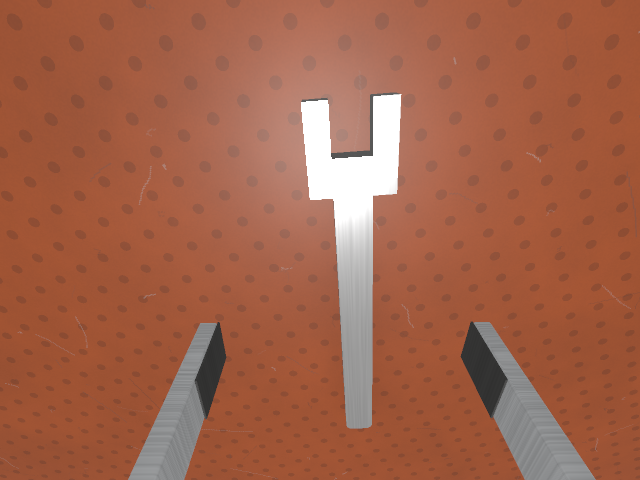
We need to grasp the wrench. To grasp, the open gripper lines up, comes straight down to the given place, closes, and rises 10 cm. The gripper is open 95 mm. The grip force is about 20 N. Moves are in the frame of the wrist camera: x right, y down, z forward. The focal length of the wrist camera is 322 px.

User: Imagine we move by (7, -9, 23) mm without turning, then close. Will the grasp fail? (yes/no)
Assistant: yes

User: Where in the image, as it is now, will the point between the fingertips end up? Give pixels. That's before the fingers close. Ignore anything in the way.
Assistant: (356, 306)

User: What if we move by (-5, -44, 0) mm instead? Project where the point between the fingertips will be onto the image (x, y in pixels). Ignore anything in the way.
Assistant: (332, 227)

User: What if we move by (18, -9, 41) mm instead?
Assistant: (373, 298)

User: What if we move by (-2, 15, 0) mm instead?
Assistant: (340, 377)

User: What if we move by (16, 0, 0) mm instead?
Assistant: (384, 339)
